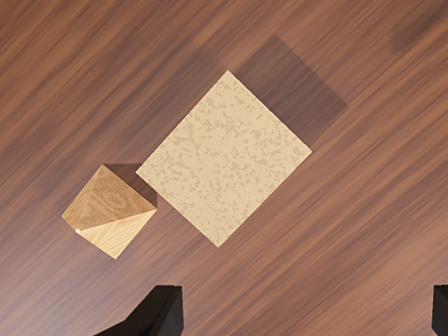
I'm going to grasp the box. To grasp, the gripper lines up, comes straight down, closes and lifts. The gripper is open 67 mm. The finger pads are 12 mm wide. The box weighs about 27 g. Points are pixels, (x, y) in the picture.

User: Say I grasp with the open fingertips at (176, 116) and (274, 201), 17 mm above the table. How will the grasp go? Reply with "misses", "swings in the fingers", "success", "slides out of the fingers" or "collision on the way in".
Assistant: success
